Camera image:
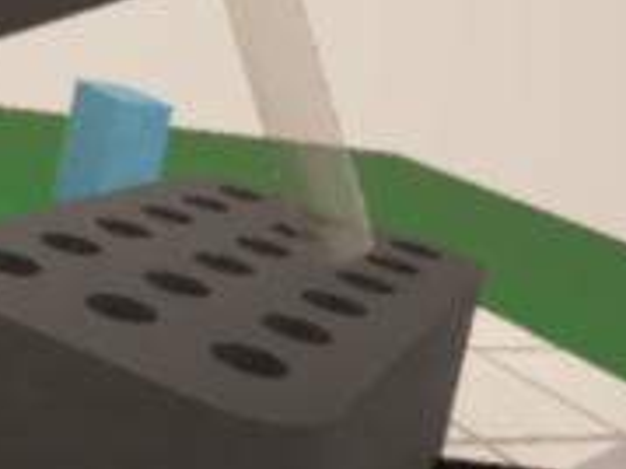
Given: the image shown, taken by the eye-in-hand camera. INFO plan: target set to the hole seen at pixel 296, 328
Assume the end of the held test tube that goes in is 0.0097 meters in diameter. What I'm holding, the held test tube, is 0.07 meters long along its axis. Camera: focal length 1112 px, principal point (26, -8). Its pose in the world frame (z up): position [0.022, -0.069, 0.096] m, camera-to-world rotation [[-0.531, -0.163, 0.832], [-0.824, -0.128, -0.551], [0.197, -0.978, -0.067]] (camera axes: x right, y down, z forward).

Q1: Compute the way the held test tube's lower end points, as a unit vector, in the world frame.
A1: [-0.27, -0.40, -0.88]
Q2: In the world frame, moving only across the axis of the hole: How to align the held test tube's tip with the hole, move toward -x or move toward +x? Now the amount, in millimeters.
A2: 10.1 mm +x
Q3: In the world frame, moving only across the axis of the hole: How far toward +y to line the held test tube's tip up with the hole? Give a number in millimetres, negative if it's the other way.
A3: -7.3
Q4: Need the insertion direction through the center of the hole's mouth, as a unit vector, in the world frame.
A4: [0.00, 0.00, -1.00]
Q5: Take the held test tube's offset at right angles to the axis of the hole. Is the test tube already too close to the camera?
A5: Yes
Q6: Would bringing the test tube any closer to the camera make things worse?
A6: Yes
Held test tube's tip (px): (338, 251)
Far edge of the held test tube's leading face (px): (338, 240)
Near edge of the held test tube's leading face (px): (338, 263)
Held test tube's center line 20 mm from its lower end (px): (295, 109)
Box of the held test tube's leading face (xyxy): [306, 238, 371, 264]
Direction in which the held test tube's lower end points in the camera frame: [0.30, 0.95, 0.05]
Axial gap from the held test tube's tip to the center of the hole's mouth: 15.4 mm
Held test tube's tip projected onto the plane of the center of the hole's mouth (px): (313, 362)
